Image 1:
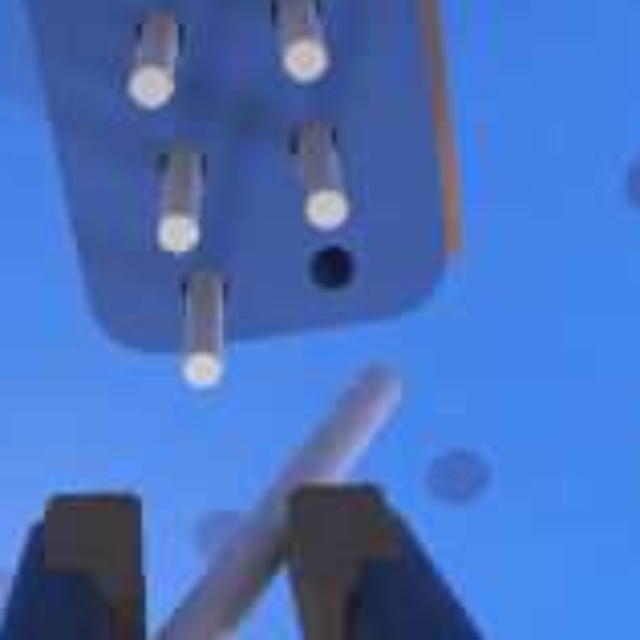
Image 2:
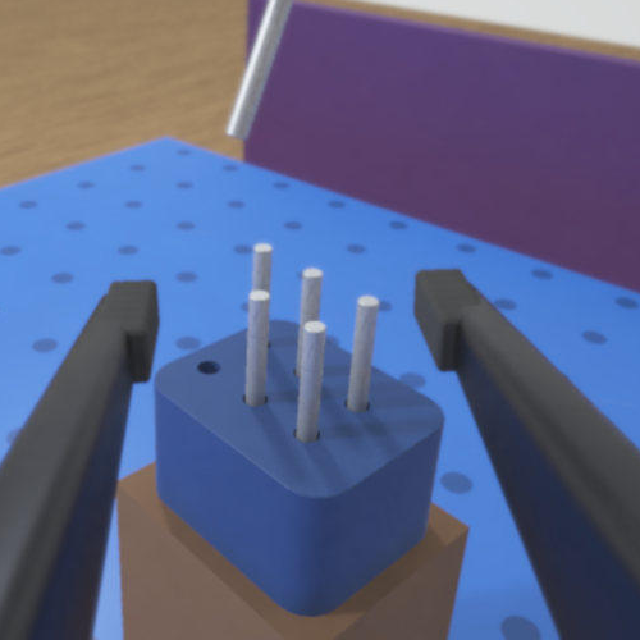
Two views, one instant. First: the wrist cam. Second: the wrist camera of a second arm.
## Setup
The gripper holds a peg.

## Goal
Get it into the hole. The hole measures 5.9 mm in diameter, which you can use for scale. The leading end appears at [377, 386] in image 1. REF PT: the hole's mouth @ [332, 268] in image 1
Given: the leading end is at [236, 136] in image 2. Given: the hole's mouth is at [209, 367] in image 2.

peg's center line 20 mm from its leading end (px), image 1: [311, 477]
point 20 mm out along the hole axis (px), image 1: [342, 324]
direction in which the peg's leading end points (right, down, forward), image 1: [0.39, -0.41, 0.82]
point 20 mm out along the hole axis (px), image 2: [210, 296]
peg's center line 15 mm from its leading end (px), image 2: [259, 64]
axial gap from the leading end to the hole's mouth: 62.0 mm
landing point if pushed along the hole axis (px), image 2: [229, 388]
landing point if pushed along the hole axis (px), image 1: [337, 193]
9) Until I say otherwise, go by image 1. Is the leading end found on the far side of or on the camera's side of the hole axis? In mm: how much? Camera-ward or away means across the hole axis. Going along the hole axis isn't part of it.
9.8 mm to the camera's side
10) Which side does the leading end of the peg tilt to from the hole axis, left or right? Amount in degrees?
20.2° right
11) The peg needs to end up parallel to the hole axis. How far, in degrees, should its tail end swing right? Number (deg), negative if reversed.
20.2
